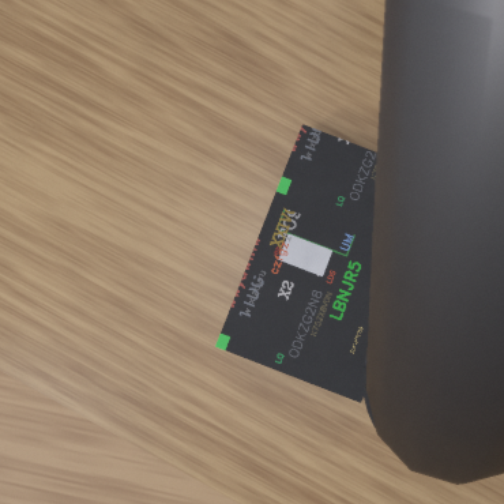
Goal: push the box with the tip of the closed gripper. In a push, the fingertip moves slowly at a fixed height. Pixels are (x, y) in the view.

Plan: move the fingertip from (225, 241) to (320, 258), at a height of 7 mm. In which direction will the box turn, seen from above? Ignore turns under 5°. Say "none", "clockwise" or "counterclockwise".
none
